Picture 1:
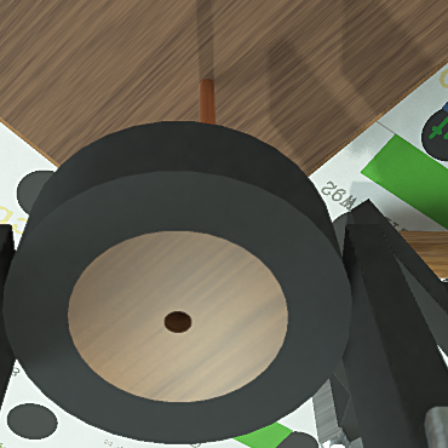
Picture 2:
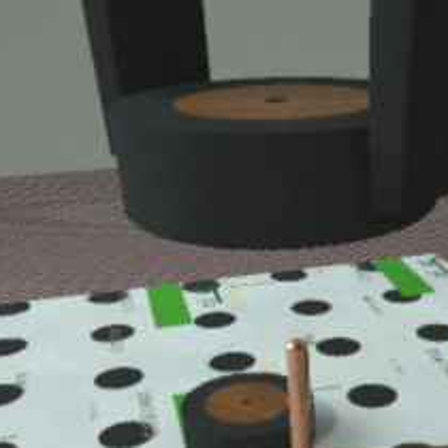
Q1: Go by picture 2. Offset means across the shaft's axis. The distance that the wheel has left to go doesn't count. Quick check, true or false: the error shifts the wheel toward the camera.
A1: False
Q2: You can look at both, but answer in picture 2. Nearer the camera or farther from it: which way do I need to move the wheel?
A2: Nearer the camera.
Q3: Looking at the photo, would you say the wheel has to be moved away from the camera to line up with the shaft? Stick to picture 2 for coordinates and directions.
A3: No
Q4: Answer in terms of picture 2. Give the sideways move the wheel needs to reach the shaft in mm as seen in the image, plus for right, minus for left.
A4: +1.3 mm
